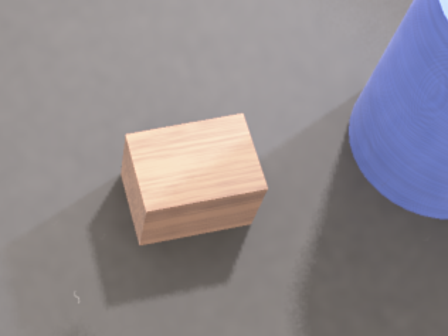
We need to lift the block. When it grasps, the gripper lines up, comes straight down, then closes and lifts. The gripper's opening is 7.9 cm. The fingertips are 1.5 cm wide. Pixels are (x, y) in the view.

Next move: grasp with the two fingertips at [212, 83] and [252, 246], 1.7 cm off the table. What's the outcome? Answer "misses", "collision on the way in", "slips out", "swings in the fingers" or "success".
success
